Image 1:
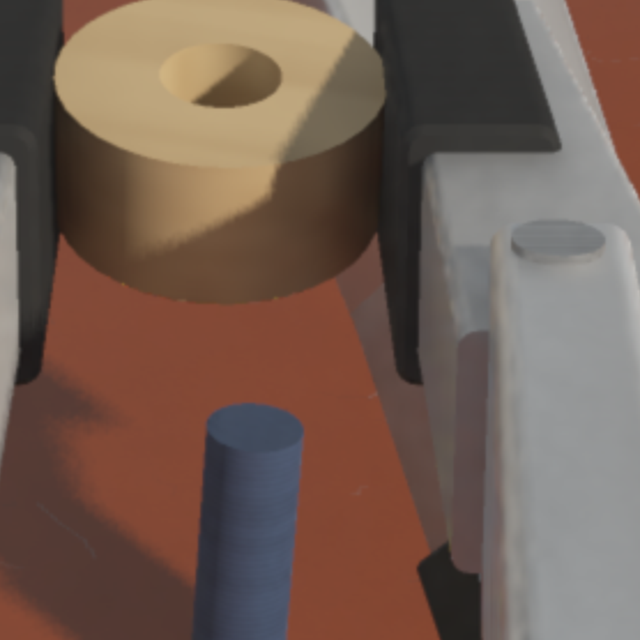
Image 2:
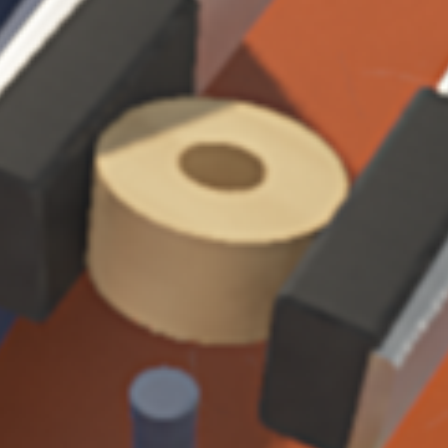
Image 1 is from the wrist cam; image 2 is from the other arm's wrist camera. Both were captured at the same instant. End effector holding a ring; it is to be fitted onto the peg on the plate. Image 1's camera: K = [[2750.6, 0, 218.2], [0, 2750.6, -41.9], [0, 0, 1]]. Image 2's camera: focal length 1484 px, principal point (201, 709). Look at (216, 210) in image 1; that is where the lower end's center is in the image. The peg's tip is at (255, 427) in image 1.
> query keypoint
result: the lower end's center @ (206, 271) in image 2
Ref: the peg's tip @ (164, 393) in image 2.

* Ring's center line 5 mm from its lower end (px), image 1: (219, 143)
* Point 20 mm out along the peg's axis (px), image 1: (276, 144)
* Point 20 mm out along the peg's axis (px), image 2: (164, 225)
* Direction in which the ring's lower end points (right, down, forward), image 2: [-0.13, 0.62, 0.77]
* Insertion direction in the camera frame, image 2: [-0.02, 0.52, 0.86]
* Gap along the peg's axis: 16 mm
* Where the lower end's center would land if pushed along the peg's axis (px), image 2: (201, 399)
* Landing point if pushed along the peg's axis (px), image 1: (201, 432)

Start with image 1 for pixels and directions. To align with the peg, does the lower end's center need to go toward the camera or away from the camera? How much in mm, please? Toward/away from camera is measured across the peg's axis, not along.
1 mm away

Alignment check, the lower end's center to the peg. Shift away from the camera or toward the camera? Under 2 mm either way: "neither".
neither

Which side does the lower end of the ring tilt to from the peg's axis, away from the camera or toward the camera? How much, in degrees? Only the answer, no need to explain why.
10° away

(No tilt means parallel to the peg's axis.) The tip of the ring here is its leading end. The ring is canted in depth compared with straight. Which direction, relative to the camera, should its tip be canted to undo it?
Toward the camera

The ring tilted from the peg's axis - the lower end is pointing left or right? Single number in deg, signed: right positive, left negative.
2

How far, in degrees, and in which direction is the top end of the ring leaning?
2° to the left

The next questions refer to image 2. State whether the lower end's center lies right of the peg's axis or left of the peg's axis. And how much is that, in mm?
4 mm right

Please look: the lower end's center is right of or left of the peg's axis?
Right

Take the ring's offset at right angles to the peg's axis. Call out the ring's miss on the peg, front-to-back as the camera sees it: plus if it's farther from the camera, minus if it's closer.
-1 mm
